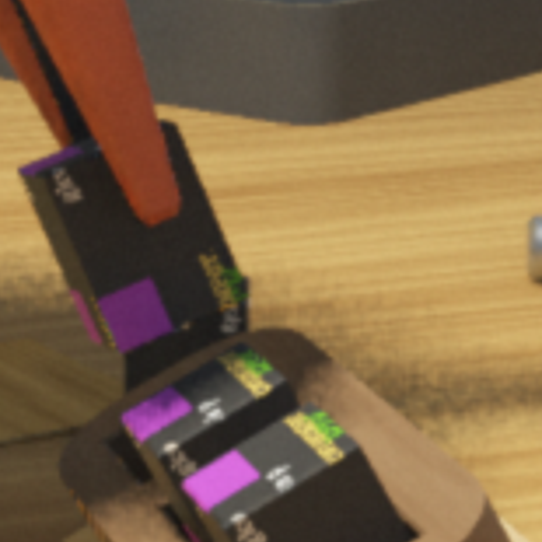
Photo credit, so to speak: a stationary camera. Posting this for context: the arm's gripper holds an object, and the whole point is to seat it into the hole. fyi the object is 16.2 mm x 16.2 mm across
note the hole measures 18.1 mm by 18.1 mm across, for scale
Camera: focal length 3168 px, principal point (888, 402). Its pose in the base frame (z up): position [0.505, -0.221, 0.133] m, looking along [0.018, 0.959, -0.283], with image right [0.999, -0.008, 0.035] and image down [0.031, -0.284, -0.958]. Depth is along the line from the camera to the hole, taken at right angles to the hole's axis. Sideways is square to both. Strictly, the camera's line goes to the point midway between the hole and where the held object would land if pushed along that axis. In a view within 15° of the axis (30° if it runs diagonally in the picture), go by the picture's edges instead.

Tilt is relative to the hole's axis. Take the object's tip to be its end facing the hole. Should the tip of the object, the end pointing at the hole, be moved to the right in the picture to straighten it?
Yes
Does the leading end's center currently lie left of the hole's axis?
no
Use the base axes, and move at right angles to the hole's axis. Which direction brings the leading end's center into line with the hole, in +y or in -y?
+y
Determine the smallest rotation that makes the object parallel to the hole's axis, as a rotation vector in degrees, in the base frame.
[11, -3, 4]
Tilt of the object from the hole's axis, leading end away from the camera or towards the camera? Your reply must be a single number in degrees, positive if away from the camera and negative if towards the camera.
-10
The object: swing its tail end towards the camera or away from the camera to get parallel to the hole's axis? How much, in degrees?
towards, 10 degrees
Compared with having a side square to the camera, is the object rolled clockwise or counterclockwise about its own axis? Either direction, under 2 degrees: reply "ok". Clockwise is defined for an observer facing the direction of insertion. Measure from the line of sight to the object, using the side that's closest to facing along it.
counterclockwise
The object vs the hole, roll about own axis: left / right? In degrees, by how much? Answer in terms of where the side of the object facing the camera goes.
right, 2 degrees
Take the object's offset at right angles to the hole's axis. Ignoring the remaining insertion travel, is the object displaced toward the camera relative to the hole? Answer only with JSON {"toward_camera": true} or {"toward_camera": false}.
{"toward_camera": true}
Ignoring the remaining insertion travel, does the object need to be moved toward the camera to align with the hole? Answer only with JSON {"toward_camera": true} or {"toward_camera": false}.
{"toward_camera": false}
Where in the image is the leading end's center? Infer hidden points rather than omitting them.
(171, 320)
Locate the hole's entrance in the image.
(189, 421)
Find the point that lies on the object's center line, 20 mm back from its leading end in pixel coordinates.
(102, 162)
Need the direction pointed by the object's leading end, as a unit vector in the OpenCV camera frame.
[0.33, 0.90, 0.28]
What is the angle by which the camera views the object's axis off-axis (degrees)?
80 degrees
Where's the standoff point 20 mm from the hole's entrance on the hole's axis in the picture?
(107, 282)
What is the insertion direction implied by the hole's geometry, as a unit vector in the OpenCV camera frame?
[0.37, 0.81, 0.46]
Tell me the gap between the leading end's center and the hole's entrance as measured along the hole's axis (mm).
14 mm
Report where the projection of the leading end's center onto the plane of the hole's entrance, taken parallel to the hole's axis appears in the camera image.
(225, 414)
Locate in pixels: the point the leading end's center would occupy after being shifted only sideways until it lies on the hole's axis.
(134, 328)
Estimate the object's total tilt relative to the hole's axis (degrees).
12 degrees
